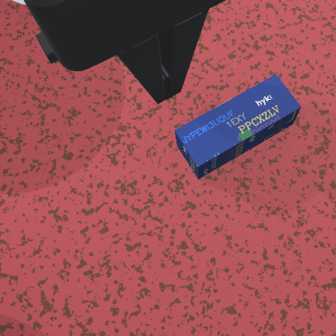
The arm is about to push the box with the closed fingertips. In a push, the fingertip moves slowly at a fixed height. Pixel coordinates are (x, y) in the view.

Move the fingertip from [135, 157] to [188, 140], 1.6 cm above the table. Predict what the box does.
It slides along with almost no turn.
